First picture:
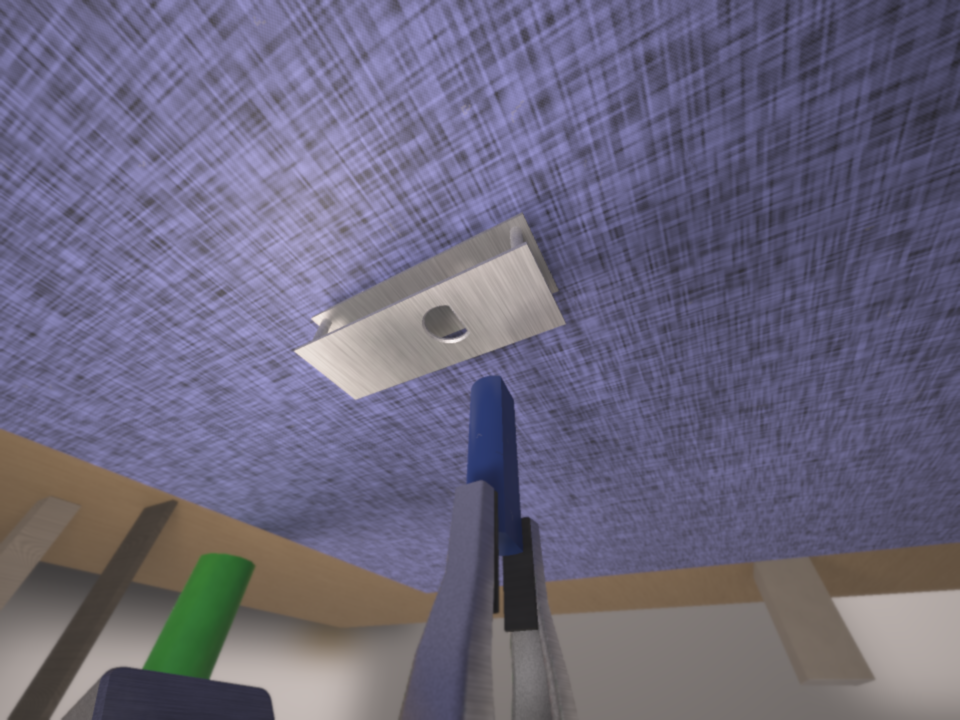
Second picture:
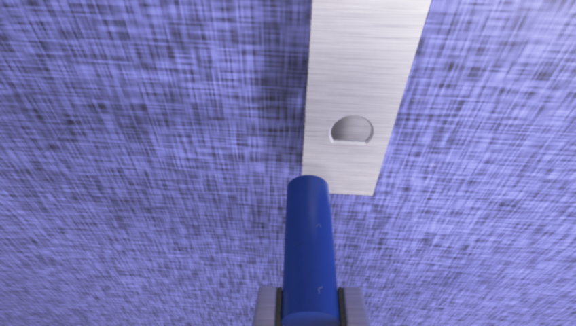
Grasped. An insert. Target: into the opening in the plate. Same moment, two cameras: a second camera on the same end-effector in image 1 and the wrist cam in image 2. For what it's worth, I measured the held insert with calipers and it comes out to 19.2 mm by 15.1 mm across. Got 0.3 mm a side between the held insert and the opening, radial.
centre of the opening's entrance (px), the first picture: [447, 325]
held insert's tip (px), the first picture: [494, 391]
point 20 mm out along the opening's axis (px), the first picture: [442, 358]
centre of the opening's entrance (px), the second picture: [351, 133]
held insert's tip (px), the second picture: [307, 189]
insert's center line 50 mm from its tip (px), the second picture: [310, 300]
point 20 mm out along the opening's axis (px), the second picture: [355, 161]
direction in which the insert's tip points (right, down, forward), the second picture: [0.03, -0.70, 0.72]
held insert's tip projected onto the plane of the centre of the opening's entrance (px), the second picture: [308, 150]
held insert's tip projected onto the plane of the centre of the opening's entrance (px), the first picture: [494, 345]
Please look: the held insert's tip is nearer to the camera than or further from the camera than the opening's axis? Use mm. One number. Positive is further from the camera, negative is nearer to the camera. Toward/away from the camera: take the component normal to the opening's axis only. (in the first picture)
11
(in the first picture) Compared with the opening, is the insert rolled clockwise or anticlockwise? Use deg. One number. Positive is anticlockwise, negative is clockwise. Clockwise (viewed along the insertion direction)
-6
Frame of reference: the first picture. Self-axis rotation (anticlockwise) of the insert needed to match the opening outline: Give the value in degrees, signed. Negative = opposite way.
6
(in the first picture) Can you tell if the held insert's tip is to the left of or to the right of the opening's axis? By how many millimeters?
right, 21 mm
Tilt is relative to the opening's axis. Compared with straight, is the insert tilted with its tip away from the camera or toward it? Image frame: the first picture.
It's tilted with its tip away from the camera.
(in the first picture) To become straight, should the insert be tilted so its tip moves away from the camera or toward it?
It should be tilted so its tip moves toward the camera.
